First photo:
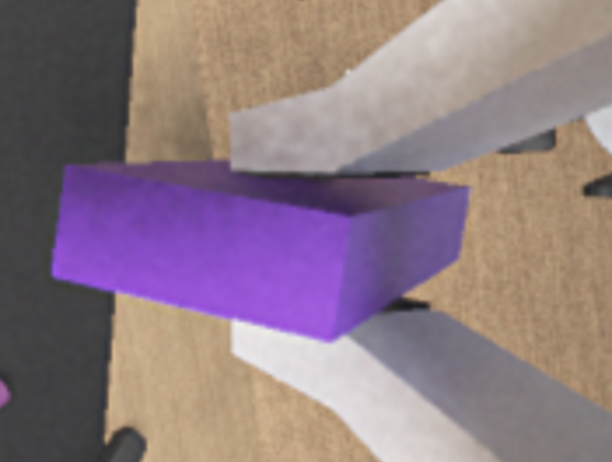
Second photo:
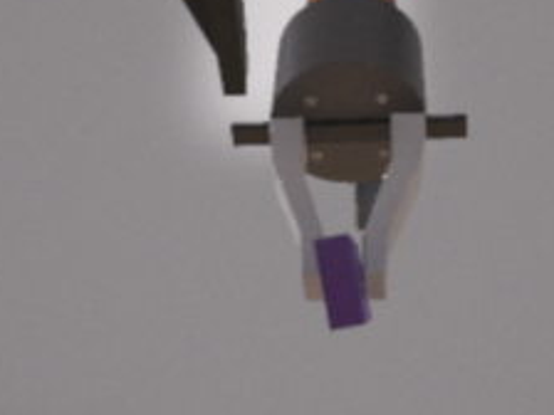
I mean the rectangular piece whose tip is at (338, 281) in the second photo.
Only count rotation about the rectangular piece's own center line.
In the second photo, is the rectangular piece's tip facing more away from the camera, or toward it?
Toward
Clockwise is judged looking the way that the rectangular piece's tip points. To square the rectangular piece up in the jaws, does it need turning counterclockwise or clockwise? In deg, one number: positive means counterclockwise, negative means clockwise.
+9
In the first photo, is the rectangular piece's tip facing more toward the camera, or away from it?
Away
